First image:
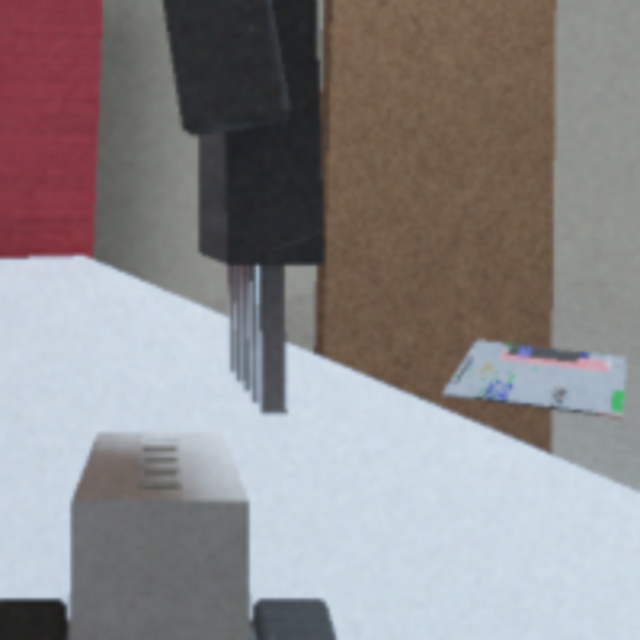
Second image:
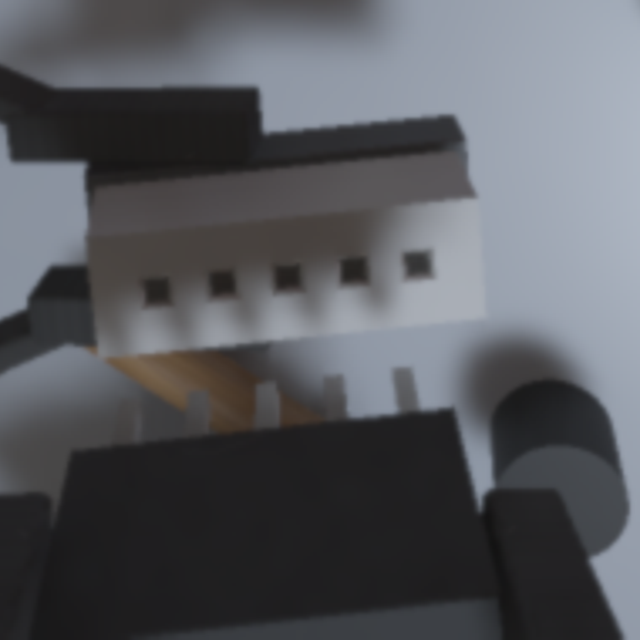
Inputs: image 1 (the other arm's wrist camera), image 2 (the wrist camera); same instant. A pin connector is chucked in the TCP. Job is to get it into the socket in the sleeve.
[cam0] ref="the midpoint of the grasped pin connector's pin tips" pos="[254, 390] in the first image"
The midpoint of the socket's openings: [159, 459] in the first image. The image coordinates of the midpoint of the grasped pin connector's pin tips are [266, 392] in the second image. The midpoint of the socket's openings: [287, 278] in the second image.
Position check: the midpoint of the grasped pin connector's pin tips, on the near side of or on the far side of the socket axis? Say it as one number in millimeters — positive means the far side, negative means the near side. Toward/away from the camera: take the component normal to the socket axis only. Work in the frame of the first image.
-3
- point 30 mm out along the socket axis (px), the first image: [159, 177]
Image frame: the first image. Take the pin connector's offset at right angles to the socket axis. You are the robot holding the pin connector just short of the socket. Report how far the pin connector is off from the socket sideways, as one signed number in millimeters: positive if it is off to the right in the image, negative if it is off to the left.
+10 mm
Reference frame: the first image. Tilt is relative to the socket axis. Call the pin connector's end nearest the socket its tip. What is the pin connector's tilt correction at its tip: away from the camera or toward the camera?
The tip needs 2° toward the camera.
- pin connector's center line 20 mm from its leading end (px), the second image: [267, 506]
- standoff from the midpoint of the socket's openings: 7 mm
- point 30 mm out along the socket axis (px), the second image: [304, 427]
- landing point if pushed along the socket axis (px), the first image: [255, 465]
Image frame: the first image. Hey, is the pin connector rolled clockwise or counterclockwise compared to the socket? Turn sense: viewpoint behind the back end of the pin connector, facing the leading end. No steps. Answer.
counterclockwise
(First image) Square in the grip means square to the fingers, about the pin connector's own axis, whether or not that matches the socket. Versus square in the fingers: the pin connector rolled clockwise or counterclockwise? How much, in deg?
counterclockwise, 7°
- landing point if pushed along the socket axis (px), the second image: [264, 357]
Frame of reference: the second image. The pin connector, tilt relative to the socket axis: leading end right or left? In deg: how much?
right, 2°
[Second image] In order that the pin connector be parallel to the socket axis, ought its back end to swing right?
yes
